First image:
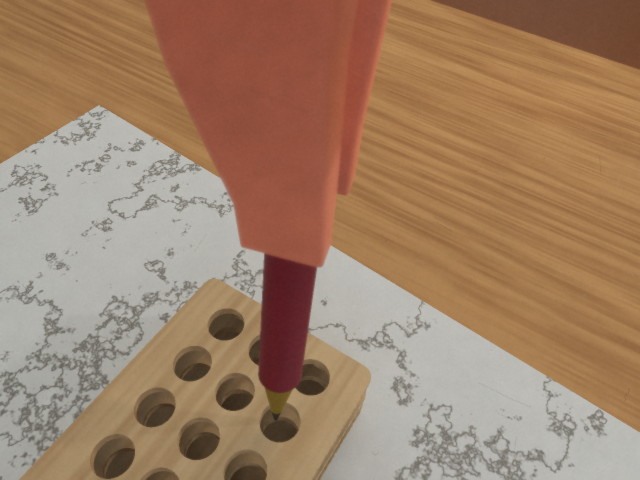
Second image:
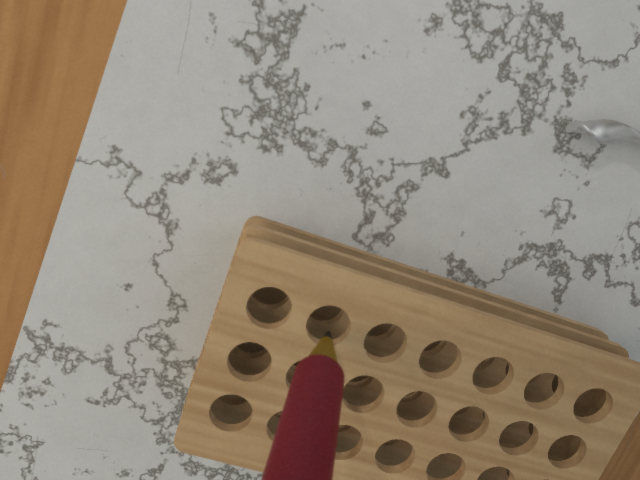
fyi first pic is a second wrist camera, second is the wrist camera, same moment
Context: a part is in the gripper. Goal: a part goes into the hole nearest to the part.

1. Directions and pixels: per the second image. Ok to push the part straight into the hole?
No. Swing the part's tail end 10 degrees right and 3 degrees farther from the camera, pivoting on its leading end. Move the part 2 mm closer to the camera. Then push it straight in.
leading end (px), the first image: (275, 418)
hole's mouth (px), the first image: (280, 421)
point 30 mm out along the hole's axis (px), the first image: (279, 394)
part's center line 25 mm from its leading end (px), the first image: (278, 385)
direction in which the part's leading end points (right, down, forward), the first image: [-0.11, 0.74, 0.66]
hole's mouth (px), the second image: (328, 326)
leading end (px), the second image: (328, 332)
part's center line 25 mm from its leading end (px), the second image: (321, 365)
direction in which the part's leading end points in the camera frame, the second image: [0.11, -0.27, 0.96]
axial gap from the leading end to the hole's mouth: 2 mm
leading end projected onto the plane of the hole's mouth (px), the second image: (328, 330)
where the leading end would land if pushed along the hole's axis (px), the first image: (275, 420)
